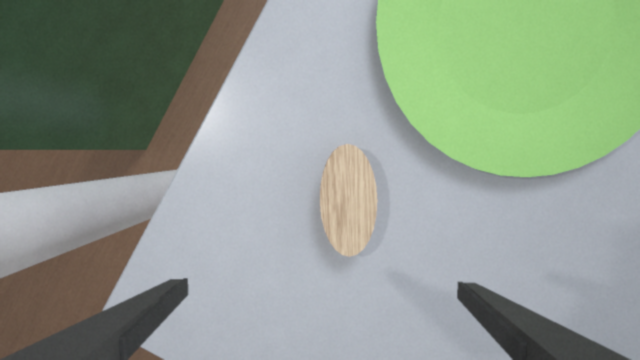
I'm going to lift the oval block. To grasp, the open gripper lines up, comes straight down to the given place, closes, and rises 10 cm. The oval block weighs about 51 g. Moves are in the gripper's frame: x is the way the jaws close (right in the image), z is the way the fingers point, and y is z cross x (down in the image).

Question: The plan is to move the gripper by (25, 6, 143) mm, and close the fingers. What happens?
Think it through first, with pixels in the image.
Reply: Open fingertips: (290, 219) and (413, 220)
Their height above the table: 25 mm
Way in: clear.
Between the pads: nothing. They close 3 mm short of it.
Answer: The fingers miss it, and close on air.

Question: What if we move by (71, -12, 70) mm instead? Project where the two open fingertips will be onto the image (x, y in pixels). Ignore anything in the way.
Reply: (352, 219) and (524, 221)

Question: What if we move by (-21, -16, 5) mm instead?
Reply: (140, 241) and (400, 244)
